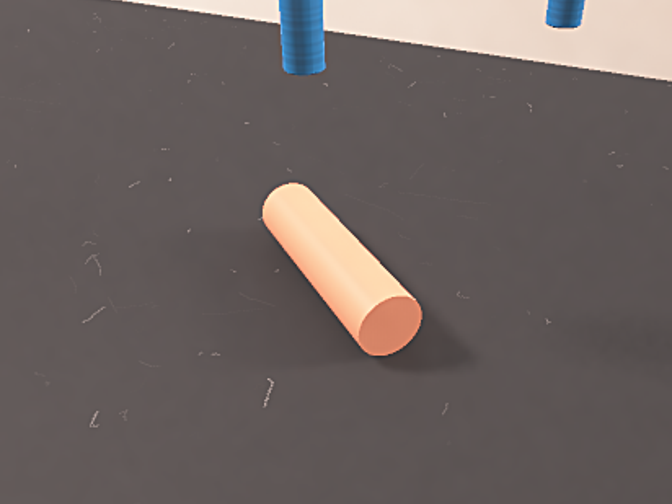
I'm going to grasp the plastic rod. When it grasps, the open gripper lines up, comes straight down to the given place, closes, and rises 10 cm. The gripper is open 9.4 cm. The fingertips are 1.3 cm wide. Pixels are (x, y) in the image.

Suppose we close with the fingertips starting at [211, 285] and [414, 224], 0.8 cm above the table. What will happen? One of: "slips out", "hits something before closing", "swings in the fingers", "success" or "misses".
success
